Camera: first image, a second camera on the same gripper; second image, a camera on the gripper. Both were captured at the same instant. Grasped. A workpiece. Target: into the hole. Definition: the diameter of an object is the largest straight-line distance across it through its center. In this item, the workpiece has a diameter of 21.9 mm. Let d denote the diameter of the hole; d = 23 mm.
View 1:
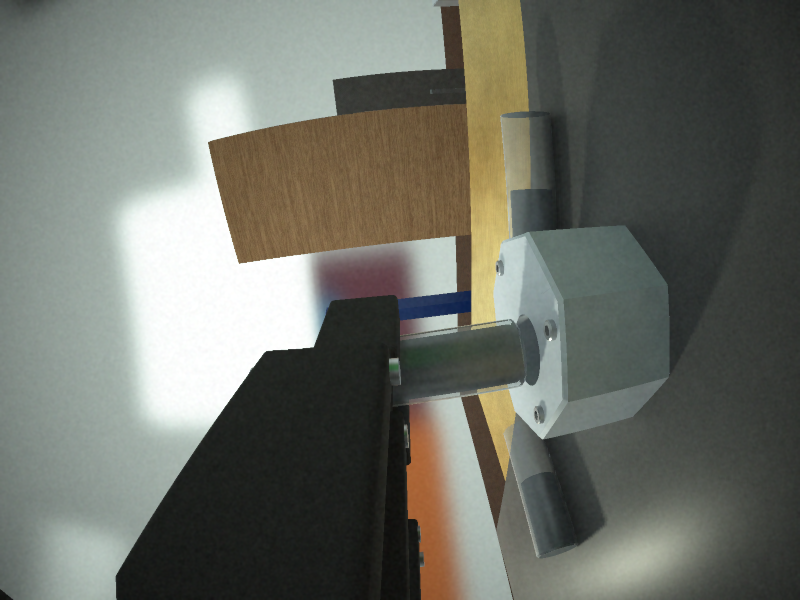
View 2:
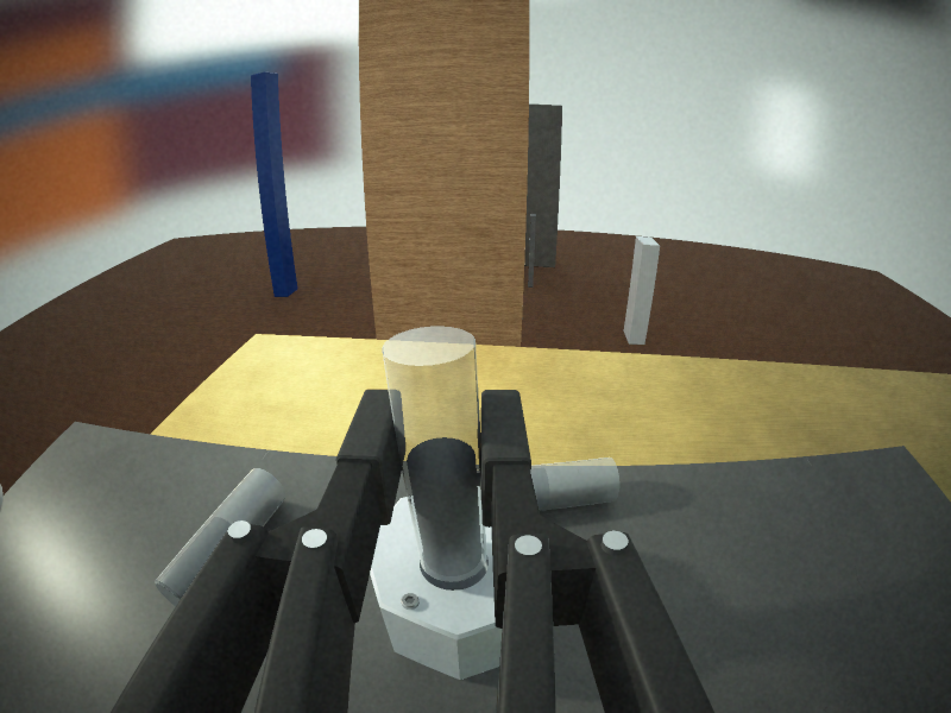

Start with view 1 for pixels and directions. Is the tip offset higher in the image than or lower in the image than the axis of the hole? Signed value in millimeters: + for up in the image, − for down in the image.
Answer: -0.3
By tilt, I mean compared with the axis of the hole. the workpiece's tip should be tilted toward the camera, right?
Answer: no
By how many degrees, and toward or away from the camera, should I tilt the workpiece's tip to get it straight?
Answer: 4 degrees, away from the camera.
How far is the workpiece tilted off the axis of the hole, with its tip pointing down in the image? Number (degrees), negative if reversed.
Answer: -1
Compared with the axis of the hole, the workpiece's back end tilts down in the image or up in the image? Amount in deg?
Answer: 1 degree down
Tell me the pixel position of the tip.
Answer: (517, 352)
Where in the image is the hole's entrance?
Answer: (526, 350)
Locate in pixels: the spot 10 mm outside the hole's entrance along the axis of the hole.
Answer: (497, 354)
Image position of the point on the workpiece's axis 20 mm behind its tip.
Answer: (455, 362)
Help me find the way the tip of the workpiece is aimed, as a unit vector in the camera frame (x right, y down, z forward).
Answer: [0.99, -0.14, -0.04]
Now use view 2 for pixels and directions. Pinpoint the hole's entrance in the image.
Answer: (453, 562)
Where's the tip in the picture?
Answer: (453, 557)
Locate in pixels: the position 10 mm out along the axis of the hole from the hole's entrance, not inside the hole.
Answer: (452, 544)
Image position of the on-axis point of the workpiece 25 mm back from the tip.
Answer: (446, 504)
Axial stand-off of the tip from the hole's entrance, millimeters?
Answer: 3.3 mm
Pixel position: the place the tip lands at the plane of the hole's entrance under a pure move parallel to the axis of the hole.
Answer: (453, 563)
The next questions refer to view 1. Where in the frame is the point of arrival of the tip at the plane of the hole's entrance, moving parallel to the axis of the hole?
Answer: (527, 350)
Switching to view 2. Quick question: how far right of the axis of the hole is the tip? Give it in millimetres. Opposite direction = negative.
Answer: 0.0
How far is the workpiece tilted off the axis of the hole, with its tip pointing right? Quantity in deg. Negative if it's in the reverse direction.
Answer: 3
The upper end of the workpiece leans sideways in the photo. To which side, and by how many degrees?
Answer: Left, 3°
